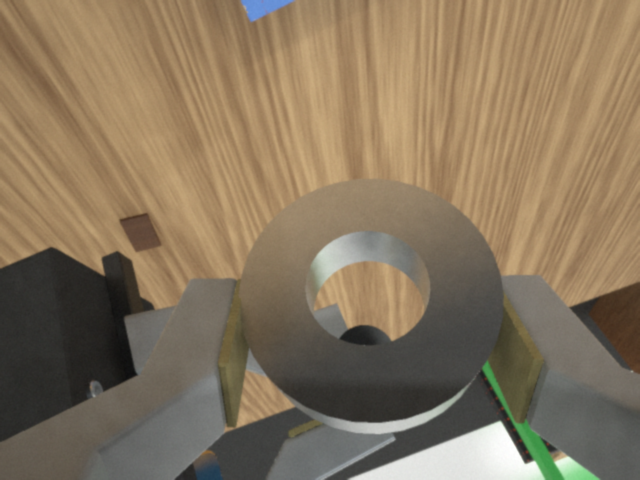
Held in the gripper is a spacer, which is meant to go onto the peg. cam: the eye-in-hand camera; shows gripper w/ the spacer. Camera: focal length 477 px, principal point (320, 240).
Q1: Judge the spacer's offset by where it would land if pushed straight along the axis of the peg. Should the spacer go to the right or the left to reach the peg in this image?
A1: The right
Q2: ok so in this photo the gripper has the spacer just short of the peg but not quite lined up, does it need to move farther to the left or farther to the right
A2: farther to the right
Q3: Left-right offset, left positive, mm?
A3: 2.3 mm
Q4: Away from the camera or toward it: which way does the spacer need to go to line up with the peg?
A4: toward
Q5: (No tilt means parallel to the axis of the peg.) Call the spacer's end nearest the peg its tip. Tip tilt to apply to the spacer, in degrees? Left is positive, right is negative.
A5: +7°
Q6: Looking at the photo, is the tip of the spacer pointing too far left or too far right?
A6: It's pointing too far right.
